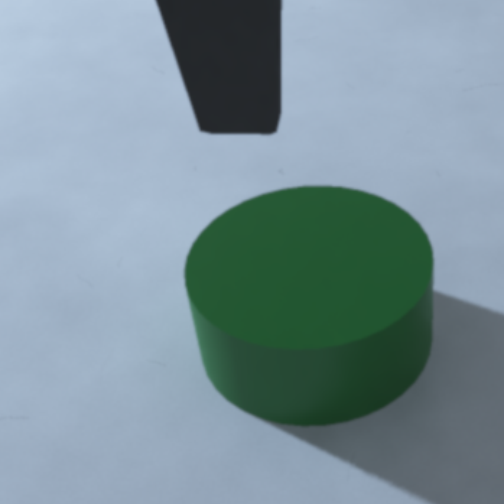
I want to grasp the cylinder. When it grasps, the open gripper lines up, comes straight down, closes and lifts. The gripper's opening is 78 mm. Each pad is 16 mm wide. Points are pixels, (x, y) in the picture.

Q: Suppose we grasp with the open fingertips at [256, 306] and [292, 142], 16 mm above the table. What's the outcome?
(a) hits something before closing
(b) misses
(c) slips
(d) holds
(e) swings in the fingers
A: a
